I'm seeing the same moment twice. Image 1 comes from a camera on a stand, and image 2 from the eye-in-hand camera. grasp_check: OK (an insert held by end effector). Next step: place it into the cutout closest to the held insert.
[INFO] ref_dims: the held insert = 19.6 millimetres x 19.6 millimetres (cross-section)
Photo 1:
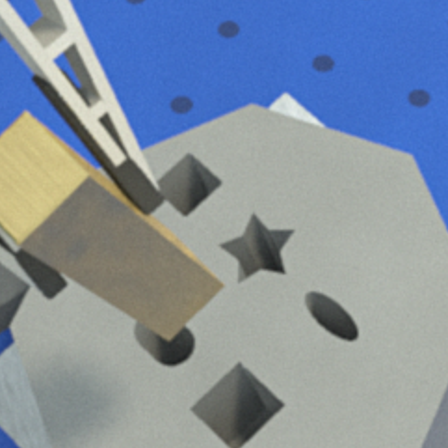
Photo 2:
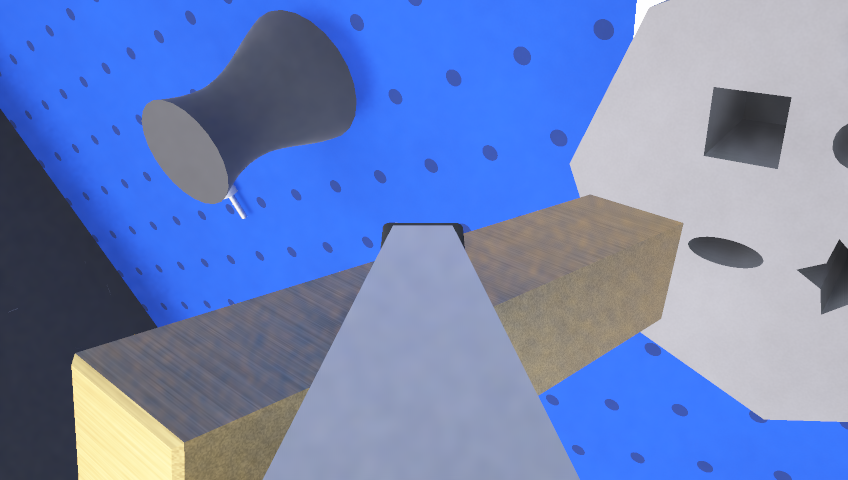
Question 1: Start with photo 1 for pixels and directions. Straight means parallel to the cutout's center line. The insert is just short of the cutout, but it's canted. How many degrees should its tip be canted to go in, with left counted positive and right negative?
+2.2°
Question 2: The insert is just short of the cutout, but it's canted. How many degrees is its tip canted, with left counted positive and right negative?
-2.2°
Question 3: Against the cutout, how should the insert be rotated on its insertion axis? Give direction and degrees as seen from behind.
Anticlockwise 2.1°
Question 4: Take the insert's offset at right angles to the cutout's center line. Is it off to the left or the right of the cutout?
right
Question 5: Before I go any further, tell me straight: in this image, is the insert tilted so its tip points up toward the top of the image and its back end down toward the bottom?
Yes
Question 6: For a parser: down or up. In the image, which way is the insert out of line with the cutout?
up
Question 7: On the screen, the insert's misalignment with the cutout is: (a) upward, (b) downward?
(a) upward
